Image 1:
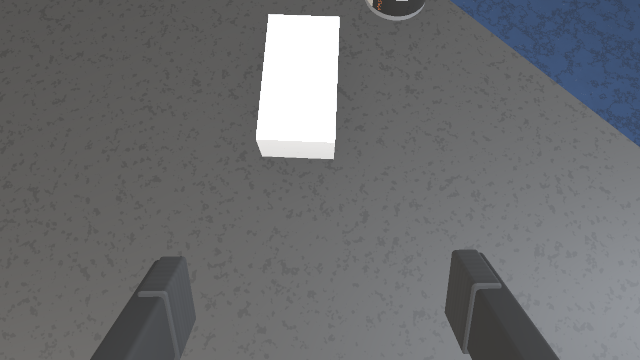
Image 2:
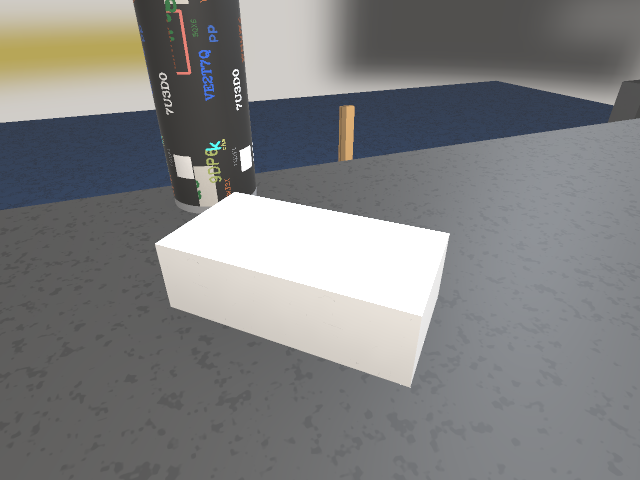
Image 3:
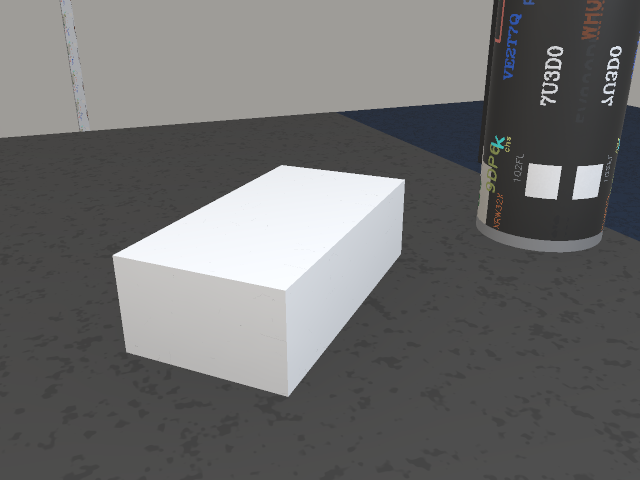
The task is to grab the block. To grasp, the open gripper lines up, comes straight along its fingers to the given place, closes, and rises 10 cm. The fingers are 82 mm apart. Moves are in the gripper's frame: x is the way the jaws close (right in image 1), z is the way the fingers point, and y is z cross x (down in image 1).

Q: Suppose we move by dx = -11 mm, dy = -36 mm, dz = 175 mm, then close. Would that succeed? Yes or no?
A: Yes

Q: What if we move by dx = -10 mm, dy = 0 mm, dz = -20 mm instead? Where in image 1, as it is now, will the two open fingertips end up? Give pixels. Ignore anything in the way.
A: (135, 335) and (435, 328)

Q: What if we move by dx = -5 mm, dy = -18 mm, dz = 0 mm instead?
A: (166, 238) and (437, 232)

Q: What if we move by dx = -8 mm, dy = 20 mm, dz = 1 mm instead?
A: (175, 336) and (416, 330)
